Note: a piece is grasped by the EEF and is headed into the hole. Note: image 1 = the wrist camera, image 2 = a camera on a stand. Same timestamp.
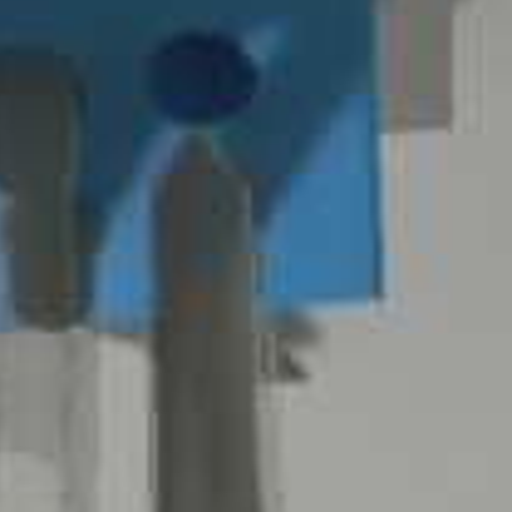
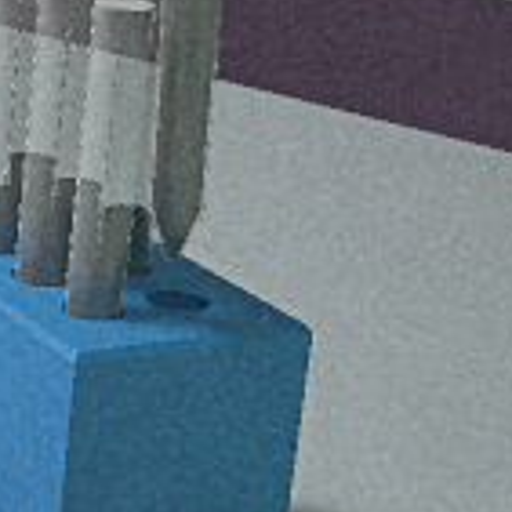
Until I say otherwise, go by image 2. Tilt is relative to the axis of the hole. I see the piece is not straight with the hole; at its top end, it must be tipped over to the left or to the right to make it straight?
It must be tipped to the right.

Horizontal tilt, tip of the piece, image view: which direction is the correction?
Left

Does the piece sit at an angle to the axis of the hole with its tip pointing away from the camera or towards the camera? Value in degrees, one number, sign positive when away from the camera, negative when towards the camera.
1
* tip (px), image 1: [195, 137]
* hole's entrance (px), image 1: [200, 81]
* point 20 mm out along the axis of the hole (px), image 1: [207, 229]
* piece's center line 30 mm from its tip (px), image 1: [205, 393]
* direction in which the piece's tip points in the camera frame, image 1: [-0.07, -0.75, 0.66]
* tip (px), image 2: [171, 260]
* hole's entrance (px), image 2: [177, 299]
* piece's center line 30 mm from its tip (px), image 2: [186, 70]
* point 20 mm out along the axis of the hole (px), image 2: [191, 175]
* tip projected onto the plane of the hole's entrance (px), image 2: [167, 298]
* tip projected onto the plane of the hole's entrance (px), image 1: [193, 94]
